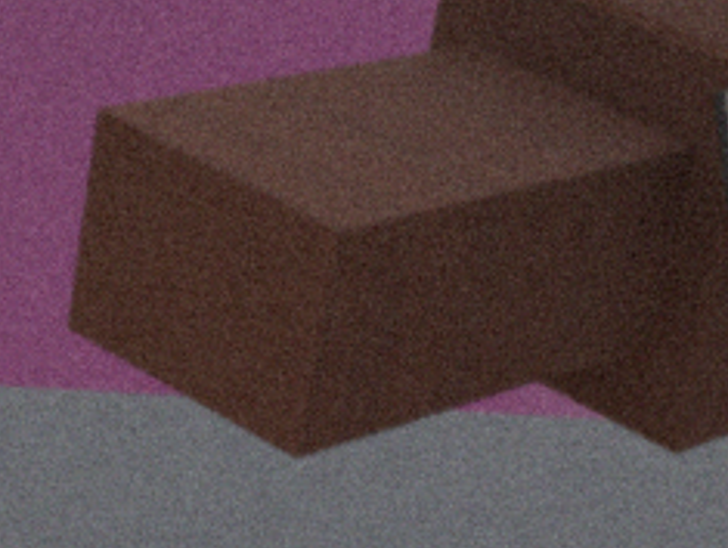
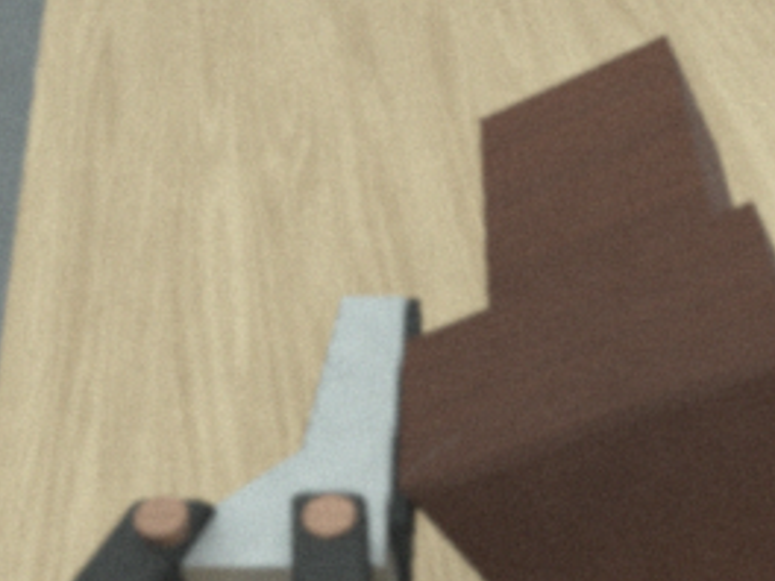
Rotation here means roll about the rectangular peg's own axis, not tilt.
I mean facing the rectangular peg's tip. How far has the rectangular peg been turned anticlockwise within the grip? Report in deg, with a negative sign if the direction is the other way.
-27

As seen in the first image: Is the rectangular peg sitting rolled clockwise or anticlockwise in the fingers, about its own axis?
clockwise

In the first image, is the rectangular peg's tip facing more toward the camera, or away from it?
toward

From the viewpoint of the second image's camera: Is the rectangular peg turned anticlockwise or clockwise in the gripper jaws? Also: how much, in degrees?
anticlockwise, 27°
